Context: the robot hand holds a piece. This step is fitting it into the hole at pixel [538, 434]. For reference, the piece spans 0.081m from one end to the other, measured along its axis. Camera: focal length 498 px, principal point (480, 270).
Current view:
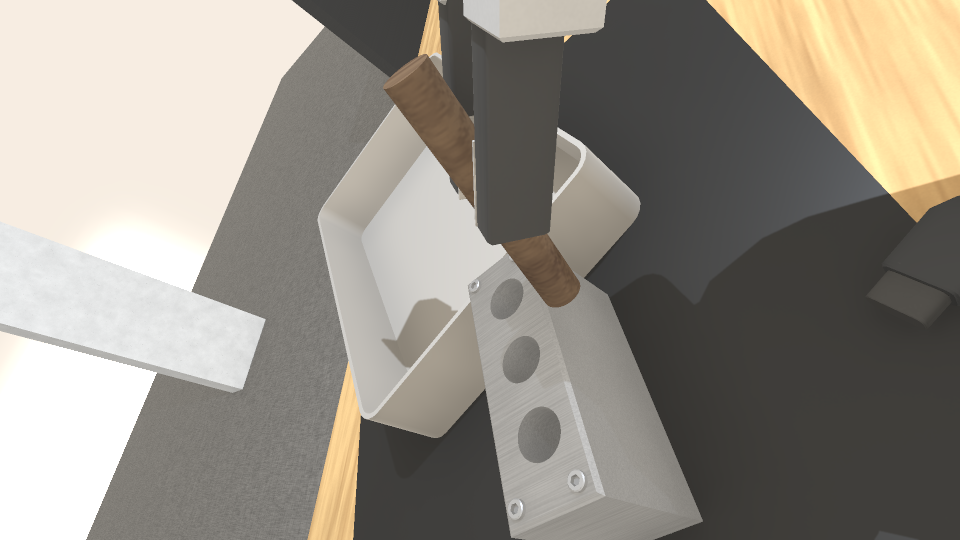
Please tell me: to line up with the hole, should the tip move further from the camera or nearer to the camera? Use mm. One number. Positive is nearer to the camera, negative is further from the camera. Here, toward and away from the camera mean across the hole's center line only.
+12.8
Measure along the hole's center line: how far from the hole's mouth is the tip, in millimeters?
3.1 mm
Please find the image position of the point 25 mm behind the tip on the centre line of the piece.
(523, 237)
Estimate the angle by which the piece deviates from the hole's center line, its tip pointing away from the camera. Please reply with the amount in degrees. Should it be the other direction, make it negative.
+1
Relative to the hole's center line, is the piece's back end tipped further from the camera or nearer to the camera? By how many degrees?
1° nearer
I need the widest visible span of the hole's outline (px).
57
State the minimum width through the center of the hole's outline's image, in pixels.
42
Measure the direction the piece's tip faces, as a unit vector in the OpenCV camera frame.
[0.53, 0.65, 0.54]
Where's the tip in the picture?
(561, 291)
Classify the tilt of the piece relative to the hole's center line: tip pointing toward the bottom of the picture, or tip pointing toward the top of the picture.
Down
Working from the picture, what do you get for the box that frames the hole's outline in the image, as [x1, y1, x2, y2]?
[517, 406, 560, 463]
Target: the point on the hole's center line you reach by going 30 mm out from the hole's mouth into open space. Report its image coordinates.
(464, 409)
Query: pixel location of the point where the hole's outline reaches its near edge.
(557, 447)
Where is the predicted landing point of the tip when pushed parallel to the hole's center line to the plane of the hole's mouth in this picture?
(567, 295)
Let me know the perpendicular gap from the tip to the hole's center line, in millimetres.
43.7
